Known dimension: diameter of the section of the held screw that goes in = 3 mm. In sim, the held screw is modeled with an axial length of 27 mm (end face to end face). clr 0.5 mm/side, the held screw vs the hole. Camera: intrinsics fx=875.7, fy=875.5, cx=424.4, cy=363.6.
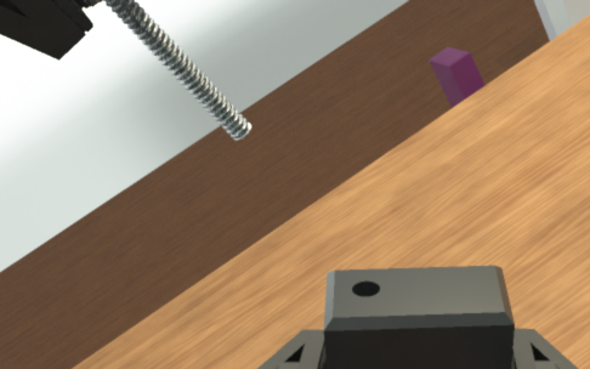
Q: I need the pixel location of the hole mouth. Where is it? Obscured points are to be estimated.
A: (366, 288)

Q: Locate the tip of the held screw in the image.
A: (242, 132)

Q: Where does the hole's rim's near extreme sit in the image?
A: (367, 296)

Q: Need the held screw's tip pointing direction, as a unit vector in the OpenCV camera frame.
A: [0.48, 0.48, 0.74]

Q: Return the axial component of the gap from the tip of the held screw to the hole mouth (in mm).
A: 23.0

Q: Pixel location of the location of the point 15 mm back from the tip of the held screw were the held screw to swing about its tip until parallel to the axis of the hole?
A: (226, 12)

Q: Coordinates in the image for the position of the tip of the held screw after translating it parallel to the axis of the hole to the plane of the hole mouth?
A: (263, 281)

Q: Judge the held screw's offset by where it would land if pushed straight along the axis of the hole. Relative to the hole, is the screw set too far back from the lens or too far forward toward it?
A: Too far back from the lens, 4.1 mm.

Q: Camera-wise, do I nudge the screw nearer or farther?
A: nearer

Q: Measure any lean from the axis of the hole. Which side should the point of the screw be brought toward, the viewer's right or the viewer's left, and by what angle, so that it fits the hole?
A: The viewer's left, 31°

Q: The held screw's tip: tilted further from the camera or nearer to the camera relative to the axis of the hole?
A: Further

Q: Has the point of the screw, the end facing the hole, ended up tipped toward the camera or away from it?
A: Away from it
